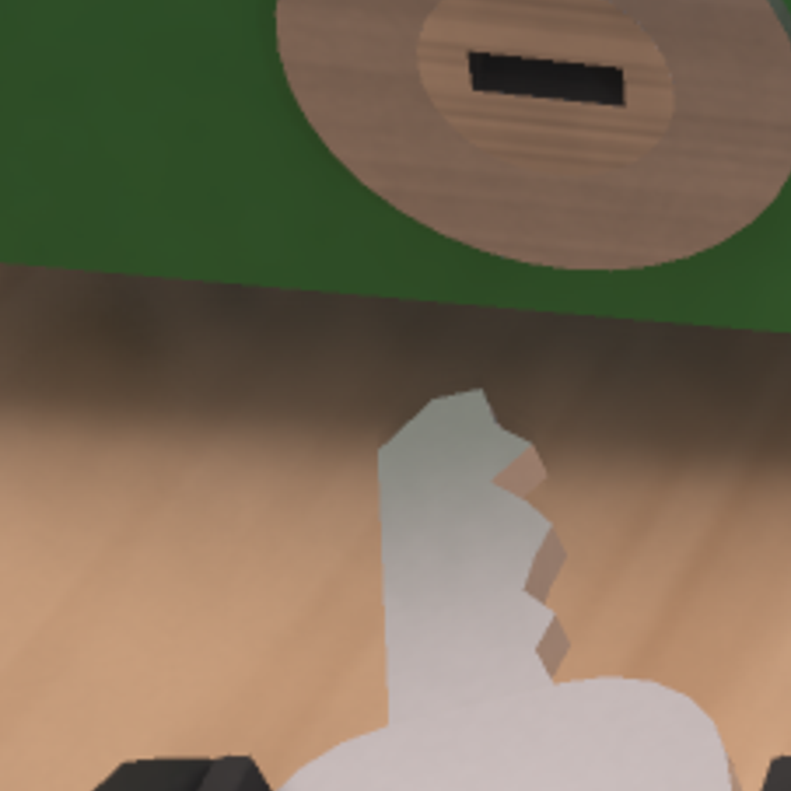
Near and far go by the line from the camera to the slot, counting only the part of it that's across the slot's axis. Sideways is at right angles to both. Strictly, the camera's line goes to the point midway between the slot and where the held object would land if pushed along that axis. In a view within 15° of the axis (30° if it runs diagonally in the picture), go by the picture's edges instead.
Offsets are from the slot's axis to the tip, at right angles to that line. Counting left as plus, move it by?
1.1 mm

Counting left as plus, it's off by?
-1.1 mm

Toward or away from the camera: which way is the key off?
Away from the camera

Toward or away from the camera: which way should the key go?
Toward the camera

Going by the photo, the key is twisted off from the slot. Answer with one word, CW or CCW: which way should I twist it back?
CW

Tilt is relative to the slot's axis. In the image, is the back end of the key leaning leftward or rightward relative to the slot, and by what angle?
Rightward, 13°
